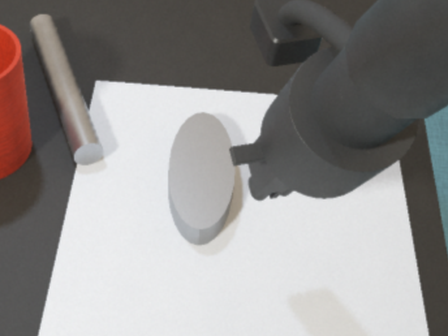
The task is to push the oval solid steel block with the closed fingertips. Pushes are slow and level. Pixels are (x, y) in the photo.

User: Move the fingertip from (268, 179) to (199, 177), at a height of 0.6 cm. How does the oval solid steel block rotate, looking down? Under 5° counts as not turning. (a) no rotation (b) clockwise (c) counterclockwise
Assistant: a
